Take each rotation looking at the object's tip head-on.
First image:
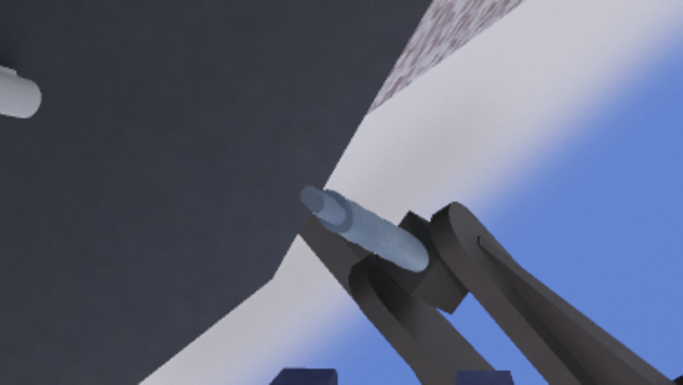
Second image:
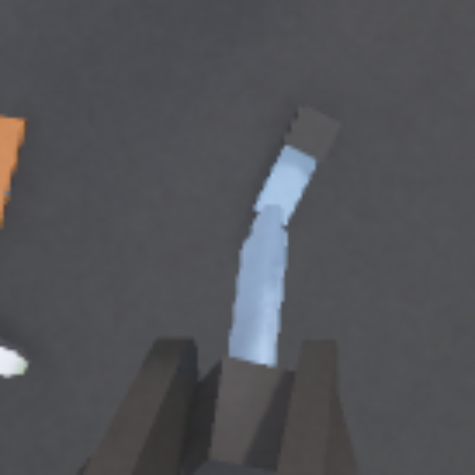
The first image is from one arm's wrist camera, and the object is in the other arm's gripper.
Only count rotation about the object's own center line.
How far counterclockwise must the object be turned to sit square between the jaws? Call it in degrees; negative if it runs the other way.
-27
